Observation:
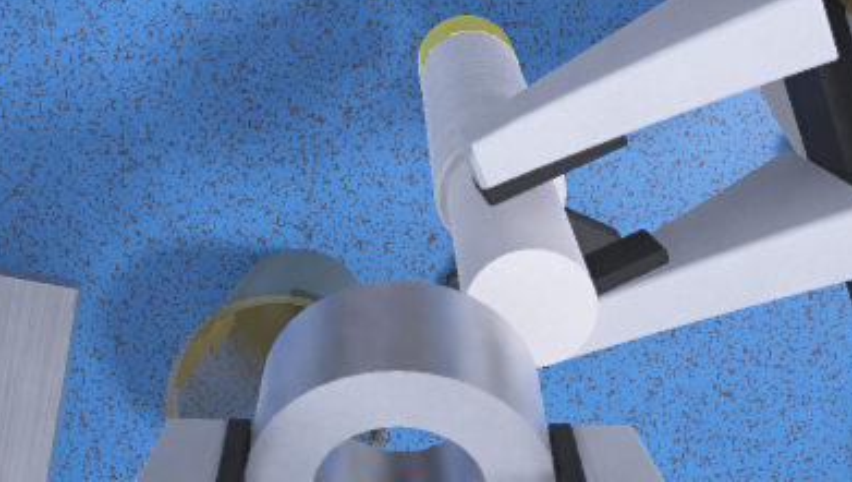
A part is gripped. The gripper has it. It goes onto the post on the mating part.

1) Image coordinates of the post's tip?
[530, 309]
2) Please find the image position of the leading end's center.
[400, 392]
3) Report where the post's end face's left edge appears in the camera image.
[464, 318]
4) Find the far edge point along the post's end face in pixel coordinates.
[537, 367]
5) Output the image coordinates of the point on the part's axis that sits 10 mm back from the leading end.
[399, 461]
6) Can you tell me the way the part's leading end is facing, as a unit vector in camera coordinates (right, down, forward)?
[0.03, -0.37, 0.93]
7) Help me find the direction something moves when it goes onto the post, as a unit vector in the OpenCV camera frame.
[0.01, -0.25, 0.97]
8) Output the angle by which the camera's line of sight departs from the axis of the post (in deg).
33.3
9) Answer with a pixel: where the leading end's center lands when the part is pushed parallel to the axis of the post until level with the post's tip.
[399, 360]
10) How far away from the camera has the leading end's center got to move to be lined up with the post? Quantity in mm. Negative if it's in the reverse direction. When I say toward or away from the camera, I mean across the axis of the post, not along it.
-4.6
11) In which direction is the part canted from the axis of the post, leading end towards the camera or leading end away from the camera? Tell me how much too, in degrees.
6.9° towards
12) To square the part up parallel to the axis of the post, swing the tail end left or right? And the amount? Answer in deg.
2.5° right
